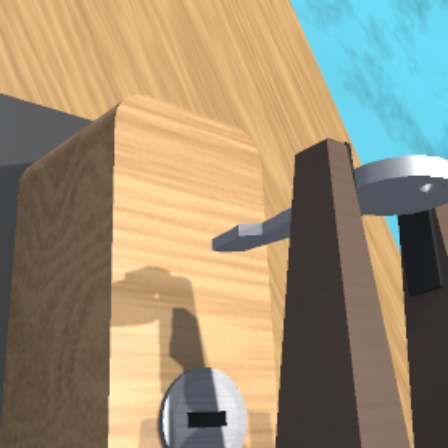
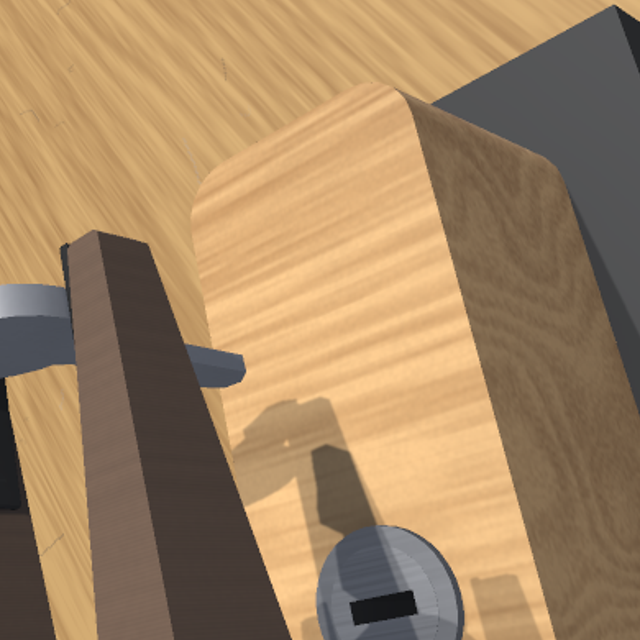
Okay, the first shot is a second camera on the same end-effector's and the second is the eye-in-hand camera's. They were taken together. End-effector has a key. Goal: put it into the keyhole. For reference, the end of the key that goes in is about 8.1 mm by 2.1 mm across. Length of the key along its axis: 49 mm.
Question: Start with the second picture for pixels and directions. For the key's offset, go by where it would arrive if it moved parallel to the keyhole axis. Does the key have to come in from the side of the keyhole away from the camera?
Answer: Yes
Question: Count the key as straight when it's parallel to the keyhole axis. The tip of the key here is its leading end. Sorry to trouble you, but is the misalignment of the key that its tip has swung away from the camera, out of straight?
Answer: Yes
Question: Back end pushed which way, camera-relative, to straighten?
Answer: Away from the camera.
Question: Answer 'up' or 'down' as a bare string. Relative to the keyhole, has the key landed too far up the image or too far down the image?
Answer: up
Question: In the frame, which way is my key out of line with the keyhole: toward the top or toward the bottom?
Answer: top
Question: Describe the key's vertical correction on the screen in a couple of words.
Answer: Move it down
